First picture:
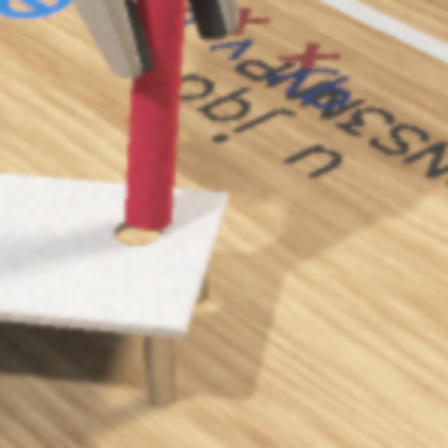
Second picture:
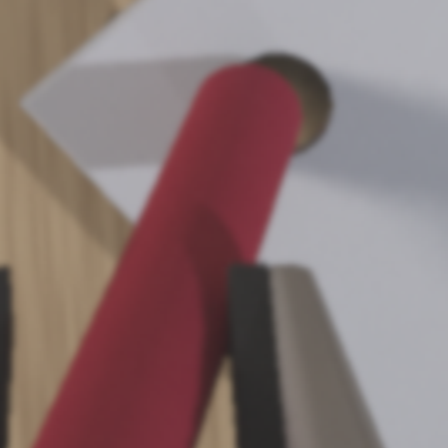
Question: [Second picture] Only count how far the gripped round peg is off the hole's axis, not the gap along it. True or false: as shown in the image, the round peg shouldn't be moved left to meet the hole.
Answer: True

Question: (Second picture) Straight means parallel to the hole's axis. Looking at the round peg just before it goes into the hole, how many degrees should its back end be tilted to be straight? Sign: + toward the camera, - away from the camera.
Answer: +5.0°

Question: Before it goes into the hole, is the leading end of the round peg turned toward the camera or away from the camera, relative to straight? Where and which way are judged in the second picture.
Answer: toward

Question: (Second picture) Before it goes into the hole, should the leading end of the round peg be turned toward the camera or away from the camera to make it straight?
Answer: away

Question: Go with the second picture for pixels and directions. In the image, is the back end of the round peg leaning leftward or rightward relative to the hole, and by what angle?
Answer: Leftward, 12.0°
